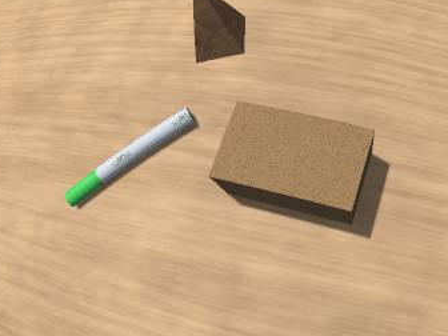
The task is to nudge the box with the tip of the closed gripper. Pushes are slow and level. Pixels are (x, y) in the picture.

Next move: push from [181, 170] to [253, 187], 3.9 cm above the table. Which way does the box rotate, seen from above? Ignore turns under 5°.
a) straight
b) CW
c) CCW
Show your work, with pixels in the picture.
In the picture, it goes mostly right.
The center of mass is at [294, 162]. Projected to the push's height, it's at [291, 154].
The push's line passes below the center of mass.
Pushing right, below the center of mass, turns it counterclockwise.
Answer: c
